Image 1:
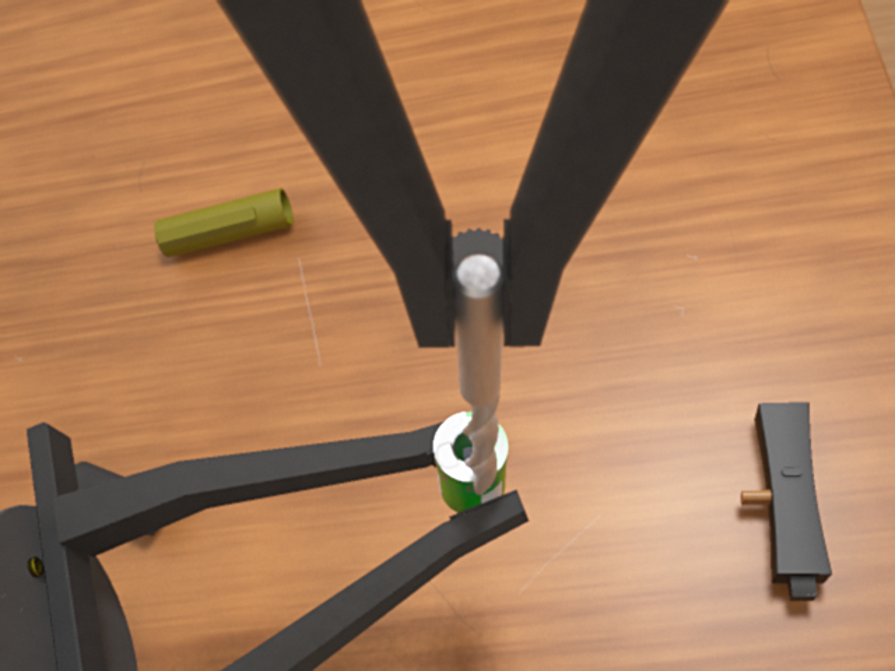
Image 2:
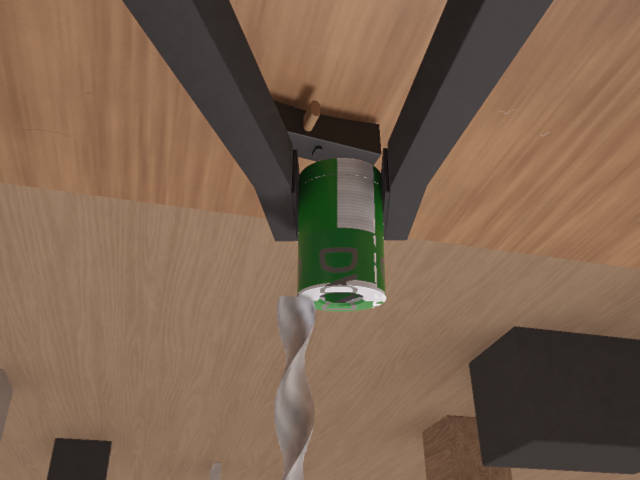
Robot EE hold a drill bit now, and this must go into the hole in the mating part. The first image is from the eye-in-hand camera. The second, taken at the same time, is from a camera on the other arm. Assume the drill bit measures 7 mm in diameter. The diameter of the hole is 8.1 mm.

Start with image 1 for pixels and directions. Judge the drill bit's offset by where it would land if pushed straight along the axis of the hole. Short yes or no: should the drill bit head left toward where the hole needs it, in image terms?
Yes
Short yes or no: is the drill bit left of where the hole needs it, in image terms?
No
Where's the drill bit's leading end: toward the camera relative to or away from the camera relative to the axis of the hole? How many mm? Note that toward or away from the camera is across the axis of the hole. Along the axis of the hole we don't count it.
toward, 8 mm
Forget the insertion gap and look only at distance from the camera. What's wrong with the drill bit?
Too close to the camera.
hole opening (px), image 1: (470, 445)
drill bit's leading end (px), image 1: (481, 479)
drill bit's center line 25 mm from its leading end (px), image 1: (480, 434)
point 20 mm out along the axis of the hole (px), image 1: (469, 408)
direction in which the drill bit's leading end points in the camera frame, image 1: [0.04, 0.48, 0.87]
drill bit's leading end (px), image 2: (296, 299)
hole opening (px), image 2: (341, 299)
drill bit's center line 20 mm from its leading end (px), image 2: (294, 411)
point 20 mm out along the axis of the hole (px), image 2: (342, 411)
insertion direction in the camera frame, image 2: [0.00, -0.93, 0.38]
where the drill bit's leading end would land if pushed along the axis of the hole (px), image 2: (296, 298)
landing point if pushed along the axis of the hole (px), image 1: (481, 479)
